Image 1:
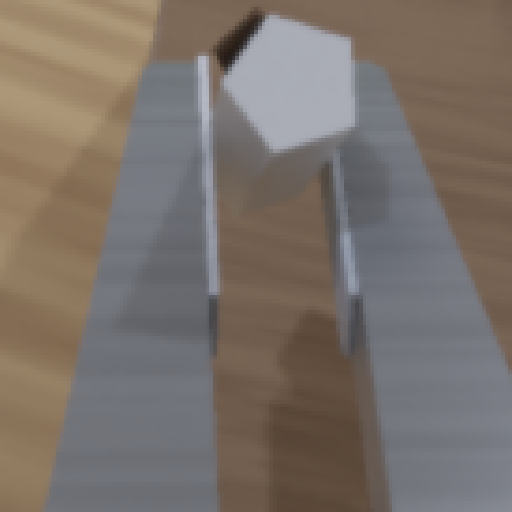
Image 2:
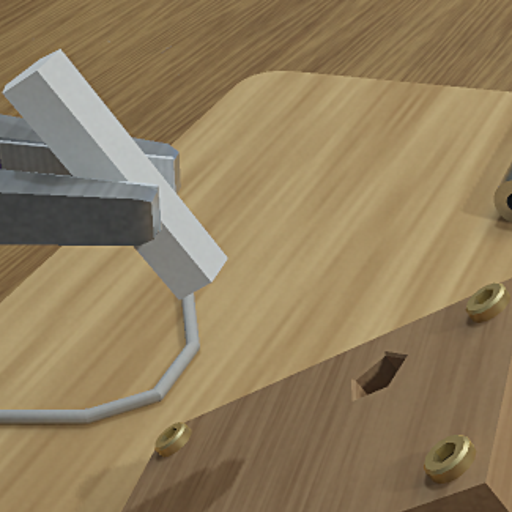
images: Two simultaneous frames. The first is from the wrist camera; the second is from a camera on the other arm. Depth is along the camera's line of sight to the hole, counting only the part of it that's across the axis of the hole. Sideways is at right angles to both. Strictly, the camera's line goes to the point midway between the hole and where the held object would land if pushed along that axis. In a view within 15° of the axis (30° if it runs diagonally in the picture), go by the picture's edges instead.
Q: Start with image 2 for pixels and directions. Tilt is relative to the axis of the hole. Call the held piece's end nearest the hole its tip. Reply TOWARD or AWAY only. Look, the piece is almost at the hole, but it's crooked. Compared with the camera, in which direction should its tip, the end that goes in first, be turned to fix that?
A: TOWARD

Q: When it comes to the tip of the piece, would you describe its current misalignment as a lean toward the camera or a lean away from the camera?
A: Away

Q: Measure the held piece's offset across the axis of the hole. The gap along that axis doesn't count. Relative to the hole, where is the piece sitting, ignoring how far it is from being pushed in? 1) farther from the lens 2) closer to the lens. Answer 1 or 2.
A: 1

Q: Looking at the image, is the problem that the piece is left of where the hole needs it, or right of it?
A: It's left of it.

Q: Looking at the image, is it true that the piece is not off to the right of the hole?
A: Yes

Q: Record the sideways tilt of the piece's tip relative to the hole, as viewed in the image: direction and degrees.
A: Left, 2°

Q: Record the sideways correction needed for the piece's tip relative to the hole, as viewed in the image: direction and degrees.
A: Right, 2°

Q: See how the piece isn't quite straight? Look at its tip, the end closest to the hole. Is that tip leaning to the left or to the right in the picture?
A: Left
